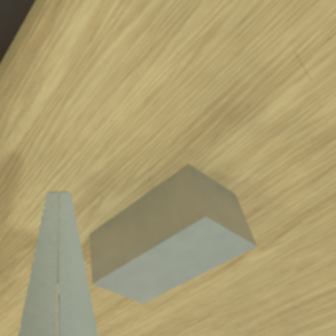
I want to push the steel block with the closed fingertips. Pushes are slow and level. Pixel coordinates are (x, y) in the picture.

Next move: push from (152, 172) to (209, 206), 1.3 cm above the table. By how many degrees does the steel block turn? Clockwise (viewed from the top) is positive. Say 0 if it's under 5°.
32
